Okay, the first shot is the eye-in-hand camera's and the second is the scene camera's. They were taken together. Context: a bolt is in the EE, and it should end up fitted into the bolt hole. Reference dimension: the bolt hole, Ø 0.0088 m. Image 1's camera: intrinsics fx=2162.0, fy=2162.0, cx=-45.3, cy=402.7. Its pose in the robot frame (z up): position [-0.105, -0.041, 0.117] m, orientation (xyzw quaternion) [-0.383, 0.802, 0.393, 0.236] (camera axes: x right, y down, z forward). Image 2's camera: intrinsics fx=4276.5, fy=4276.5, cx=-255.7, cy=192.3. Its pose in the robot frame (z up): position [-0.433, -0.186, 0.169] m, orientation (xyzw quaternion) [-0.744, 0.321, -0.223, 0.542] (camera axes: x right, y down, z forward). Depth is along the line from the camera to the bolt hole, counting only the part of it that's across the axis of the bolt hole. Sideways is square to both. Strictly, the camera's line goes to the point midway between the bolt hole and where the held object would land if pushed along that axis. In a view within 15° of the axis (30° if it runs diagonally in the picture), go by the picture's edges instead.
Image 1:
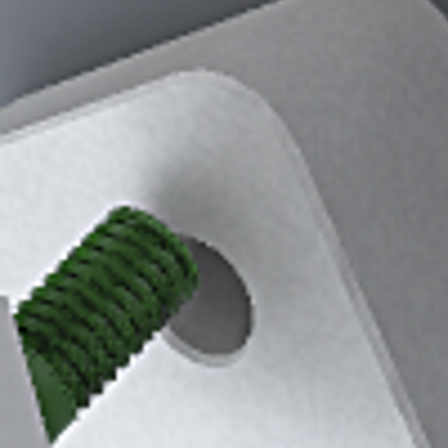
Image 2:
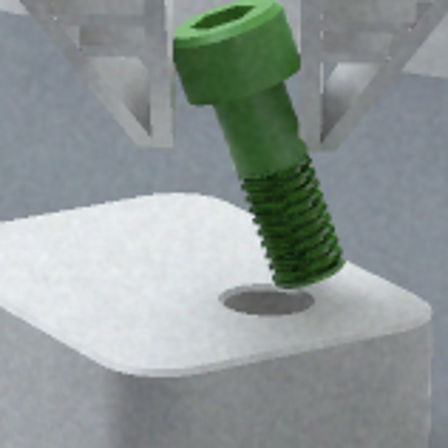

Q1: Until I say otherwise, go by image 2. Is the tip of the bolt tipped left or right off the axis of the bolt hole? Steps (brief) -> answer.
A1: Tip at [310, 274]
20 mm back along its center line: [249, 96]
If it were straight, that would be at [315, 89]
The difference has a component of 65.6 px left
At about 9.86 px/mm, that's 65.6 / 9.86 = 6.7 mm
Its tail end leans asin(6.7 / 20) = 20° that way, so its tip points right
Answer: Right
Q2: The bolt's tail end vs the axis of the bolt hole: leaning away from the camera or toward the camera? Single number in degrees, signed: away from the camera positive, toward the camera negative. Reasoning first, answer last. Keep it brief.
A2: If it were straight, the bolt would be seen about 71° from end-on
It's seen about 73° from end-on
Its tail end leans 73 - 71 = 2° away from the camera, so its tip points toward the camera
Answer: 2
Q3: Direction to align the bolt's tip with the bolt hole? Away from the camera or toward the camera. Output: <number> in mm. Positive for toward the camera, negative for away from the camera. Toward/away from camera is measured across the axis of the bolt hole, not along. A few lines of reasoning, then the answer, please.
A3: Image 2: tip at [310, 274], bolt hole at [266, 299]
Image 1: tip at [155, 249], bolt hole at [195, 301]
Let g be the gap along the axis, d the offset away from image 2's camera, and s the offset to the right in image 2
s ≈ 4.4 mm
In image 2 it looks 2.7 mm out along the axis: 0.94 g + 0.34 d = 2.7
In image 1 it looks -4.3 mm across the axis (down is positive): -0.76 d - 0.65 s = -4.3
Solving: g = 2.2 mm, d = 1.9 mm
Answer: 1.9
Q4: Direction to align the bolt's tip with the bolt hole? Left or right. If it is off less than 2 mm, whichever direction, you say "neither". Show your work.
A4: Tip at [310, 274], bolt hole at [266, 299]
Gap along the axis ≈ 2.3 mm
Pushed straight in, it lands at [309, 295]
Its miss has a component of 43.2 px right
Scale that way ≈ 9.74 px/mm
Offset = 43.2 / 9.74 = 4.4 mm
Answer: Left
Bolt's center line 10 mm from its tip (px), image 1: [57, 351]
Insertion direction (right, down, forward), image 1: [0.68, -0.45, 0.58]
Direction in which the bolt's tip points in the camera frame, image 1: [0.66, -0.68, 0.33]
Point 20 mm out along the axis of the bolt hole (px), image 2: [271, 114]
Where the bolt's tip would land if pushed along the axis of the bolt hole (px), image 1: [177, 235]
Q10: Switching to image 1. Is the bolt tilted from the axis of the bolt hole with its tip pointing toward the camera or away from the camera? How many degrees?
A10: 16° toward
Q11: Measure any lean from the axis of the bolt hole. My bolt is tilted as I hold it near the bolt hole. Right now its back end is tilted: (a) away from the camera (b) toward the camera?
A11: a
